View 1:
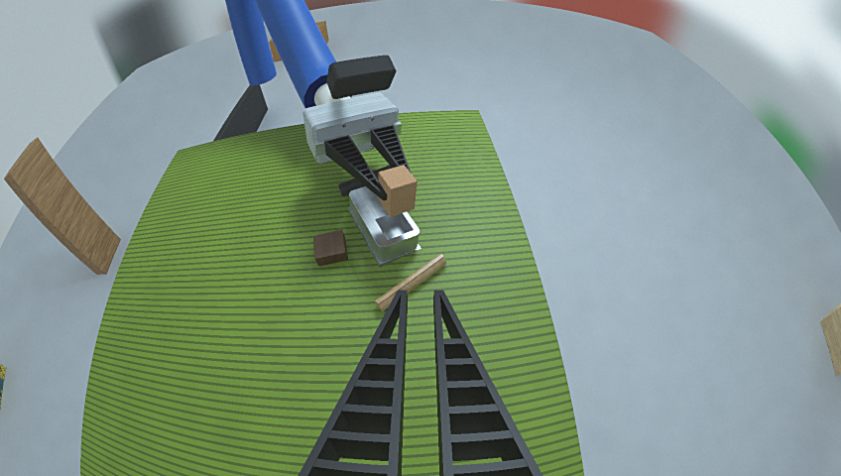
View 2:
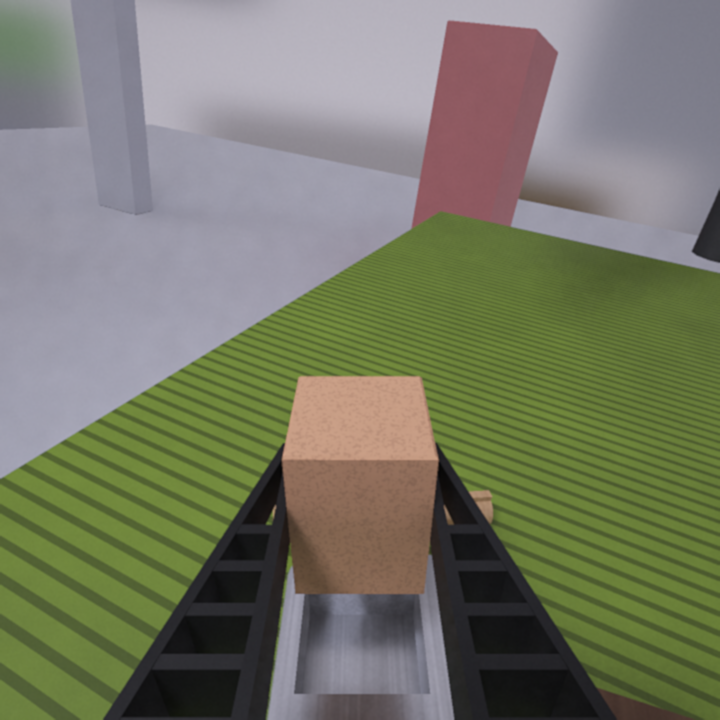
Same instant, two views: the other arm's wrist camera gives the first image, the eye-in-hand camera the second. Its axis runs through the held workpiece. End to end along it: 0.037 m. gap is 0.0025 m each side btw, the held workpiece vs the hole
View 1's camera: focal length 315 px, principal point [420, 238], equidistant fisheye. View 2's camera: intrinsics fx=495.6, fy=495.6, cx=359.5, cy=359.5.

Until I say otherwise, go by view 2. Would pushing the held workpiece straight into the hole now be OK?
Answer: Yes. It's lined up and straight, so guide it straight in.
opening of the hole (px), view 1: [394, 224]
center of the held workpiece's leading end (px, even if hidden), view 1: [396, 204]
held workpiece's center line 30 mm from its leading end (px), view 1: [397, 182]
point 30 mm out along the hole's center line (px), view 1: [395, 204]
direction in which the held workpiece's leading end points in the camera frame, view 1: [-0.09, 0.62, 0.78]
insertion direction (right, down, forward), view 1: [-0.09, 0.63, 0.77]
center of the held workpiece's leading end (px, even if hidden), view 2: [359, 543]
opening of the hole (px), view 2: [361, 627]
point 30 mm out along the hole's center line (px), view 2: [362, 549]
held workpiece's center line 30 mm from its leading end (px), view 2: [360, 439]
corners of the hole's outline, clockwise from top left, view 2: [306, 574], [416, 574], [430, 693], [293, 693]
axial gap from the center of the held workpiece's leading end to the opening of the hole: 30.6 mm
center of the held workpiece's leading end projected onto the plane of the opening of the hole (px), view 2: [359, 623]
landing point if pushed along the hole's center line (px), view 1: [395, 225]
